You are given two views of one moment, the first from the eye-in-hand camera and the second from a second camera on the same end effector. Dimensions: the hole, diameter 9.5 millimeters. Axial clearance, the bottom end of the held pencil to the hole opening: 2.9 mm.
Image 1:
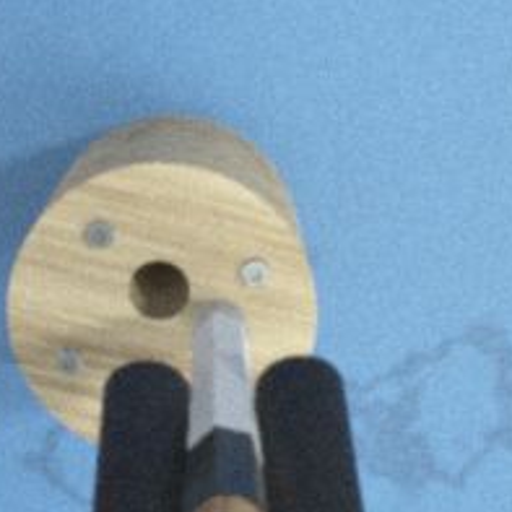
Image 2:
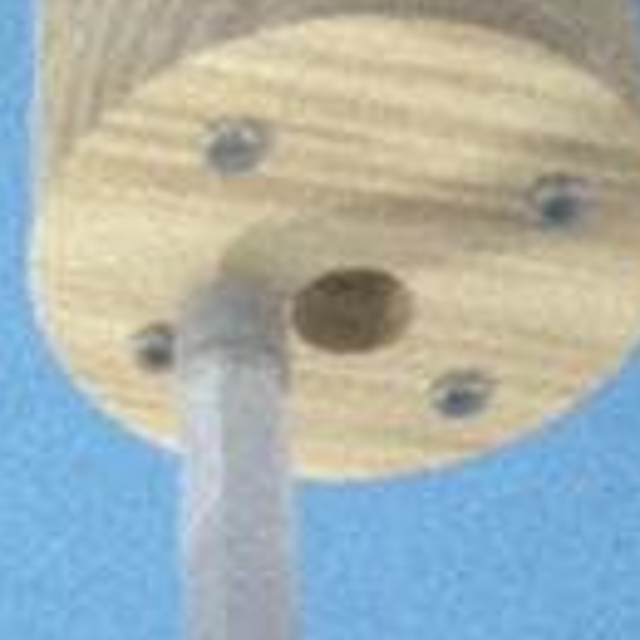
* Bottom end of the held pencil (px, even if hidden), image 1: (220, 323)
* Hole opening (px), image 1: (159, 290)
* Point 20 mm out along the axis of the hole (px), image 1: (152, 330)
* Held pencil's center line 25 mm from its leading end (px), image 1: (222, 372)
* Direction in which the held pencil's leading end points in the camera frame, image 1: [0.03, -0.27, 0.96]
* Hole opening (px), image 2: (352, 312)
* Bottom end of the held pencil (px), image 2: (230, 303)
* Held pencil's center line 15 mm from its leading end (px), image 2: (236, 466)
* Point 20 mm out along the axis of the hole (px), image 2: (371, 520)
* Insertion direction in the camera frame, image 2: [-0.01, -0.81, 0.59]
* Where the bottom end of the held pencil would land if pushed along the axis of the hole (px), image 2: (229, 274)
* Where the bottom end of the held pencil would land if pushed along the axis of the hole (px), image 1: (220, 317)
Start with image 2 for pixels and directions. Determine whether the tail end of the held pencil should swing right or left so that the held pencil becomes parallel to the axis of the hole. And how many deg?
1 degree right
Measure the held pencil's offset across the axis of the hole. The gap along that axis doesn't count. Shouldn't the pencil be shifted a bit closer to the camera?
No
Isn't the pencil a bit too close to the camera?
Yes
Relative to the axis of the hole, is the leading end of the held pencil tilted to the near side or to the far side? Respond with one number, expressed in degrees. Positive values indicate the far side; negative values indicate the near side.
-2
